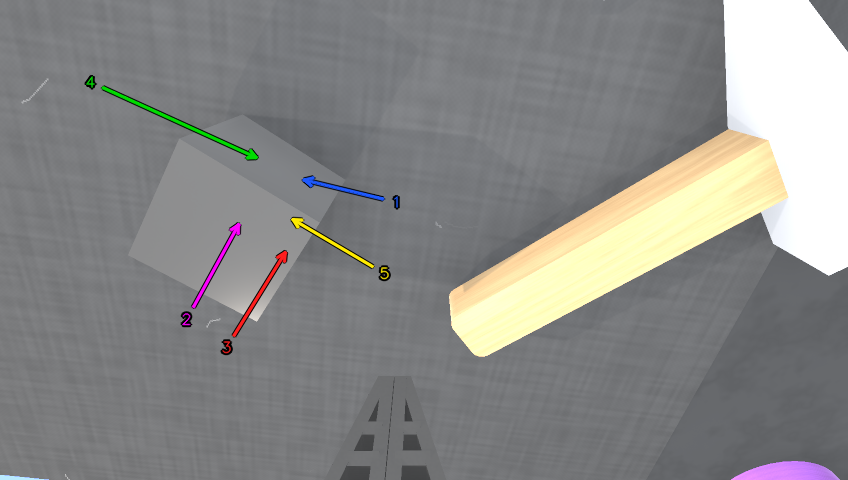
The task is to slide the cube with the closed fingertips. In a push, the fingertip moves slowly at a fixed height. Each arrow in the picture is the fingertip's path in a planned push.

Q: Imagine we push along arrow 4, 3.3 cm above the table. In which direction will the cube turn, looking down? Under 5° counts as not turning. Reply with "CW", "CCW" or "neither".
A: CW
